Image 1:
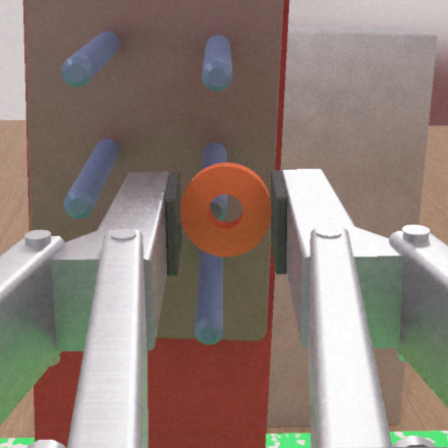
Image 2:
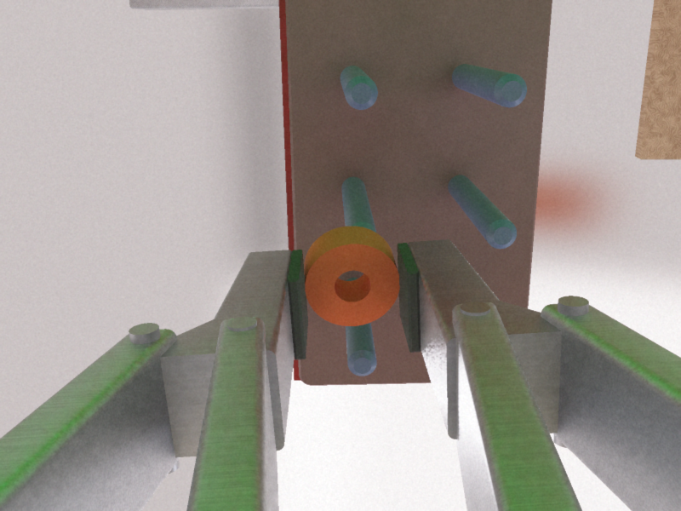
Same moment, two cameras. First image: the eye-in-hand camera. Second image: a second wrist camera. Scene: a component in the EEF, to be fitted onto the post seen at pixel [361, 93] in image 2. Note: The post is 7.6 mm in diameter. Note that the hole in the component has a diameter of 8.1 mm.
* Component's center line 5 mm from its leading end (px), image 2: (351, 276)
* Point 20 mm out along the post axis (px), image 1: (207, 374)
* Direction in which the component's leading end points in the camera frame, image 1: [0.05, -0.07, 1.00]

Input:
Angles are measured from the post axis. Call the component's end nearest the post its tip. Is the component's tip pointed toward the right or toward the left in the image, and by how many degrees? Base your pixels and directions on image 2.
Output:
Toward the left, 3°
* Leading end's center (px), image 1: (227, 205)
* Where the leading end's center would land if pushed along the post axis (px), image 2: (348, 255)
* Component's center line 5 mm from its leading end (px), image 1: (226, 208)

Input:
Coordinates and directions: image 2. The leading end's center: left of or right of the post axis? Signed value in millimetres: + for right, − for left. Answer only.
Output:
-3

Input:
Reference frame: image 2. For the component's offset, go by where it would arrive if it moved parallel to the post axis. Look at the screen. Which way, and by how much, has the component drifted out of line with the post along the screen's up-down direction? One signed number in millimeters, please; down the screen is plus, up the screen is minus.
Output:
+39 mm

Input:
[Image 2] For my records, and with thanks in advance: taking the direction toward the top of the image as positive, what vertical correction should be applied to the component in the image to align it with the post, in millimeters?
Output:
+39 mm
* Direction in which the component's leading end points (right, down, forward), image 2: [-0.07, -0.47, 0.88]

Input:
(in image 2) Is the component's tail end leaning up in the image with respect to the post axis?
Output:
No

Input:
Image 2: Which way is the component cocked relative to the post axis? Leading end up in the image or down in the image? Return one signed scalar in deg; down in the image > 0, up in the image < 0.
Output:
-10
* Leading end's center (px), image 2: (349, 266)
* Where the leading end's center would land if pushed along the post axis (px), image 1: (226, 195)
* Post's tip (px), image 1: (208, 334)
